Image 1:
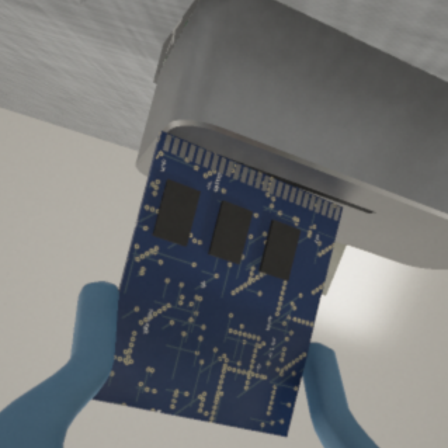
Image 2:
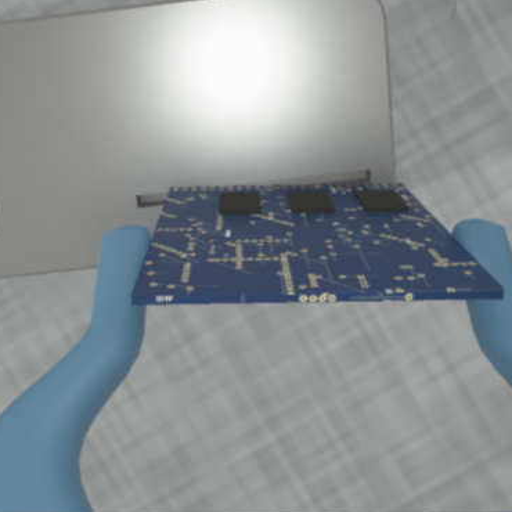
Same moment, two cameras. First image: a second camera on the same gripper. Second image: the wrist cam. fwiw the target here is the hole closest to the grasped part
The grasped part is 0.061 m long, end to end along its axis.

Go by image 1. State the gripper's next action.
Swing the grasped part's rear end 4 deg to the far side, pivoting on its leading end. Turn it 6 deg counterclockwise, as seen from its rear end. Shift the grasped part 6.5 mm right and 3.3 mm to the far side. Then push it straight in.
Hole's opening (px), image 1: (283, 180)
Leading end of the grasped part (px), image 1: (258, 172)
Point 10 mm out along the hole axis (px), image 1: (272, 220)
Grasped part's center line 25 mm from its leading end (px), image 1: (232, 272)
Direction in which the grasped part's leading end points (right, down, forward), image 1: [0.25, -0.97, 0.04]
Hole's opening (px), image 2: (252, 188)
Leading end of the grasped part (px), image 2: (285, 188)
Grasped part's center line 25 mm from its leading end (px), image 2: (295, 221)
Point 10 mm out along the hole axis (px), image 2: (253, 197)
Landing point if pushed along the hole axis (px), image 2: (285, 187)
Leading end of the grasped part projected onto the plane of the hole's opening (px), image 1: (258, 170)
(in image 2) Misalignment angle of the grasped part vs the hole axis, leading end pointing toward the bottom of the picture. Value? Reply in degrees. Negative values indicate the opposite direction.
-4
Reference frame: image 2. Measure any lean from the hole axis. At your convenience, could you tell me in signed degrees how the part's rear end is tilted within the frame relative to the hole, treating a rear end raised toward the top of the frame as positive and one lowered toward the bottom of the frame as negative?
-4°
